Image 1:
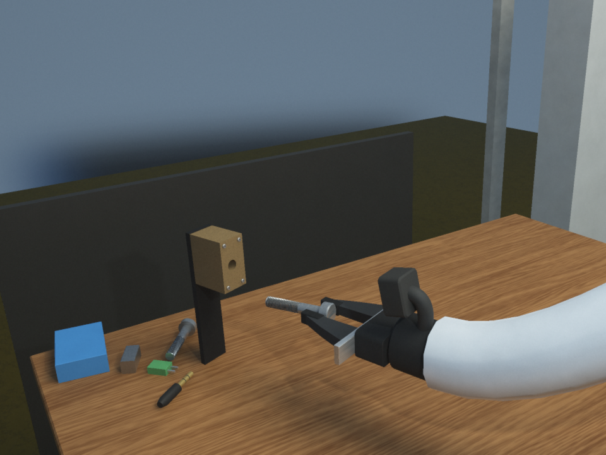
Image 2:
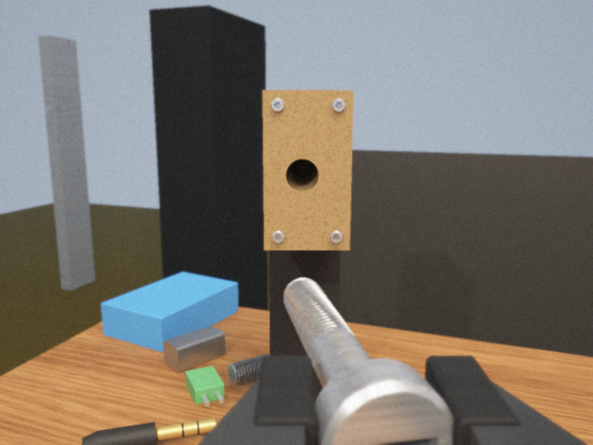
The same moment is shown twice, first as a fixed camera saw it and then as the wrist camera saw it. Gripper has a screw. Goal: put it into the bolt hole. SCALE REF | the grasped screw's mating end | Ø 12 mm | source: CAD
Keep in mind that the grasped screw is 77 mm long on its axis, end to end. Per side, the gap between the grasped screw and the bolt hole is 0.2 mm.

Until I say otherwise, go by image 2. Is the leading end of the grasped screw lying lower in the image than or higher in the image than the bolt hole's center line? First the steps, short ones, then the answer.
Tip at (302, 295), bolt hole at (302, 175)
Gap along the axis ≈ 51.4 mm
Pushed straight in, it lands at (300, 250)
Its miss has a component of 75.6 px down in the image
Scale that way ≈ 2.53 px/mm
Offset = 75.6 / 2.53 = 29.9 mm
Final answer: lower

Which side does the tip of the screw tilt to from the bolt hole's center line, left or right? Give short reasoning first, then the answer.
Tip at (302, 295)
50 mm back along its center line: (347, 373)
If it were straight, that would be at (304, 379)
The difference has a component of 42.6 px right
At about 4.82 px/mm, that's 42.6 / 4.82 = 8.8 mm
Its back end leans asin(8.8 / 50) = 10° that way, so its tip points left
Final answer: left

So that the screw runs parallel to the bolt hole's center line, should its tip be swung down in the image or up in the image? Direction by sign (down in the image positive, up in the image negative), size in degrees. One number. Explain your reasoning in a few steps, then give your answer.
Tip at (302, 295)
50 mm back along its center line: (347, 373)
If it were straight, that would be at (304, 379)
The difference has a component of 4.0 px up in the image
At about 4.43 px/mm, that's 4.0 / 4.43 = 0.9 mm
Its back end leans asin(0.9 / 50) = 1° that way, so its tip points down in the image
Final answer: -1
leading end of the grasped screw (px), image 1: (267, 301)
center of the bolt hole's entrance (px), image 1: (232, 265)
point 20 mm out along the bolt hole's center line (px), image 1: (245, 269)
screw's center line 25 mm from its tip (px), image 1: (287, 305)
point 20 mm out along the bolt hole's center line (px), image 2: (302, 182)
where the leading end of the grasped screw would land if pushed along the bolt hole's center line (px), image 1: (234, 289)
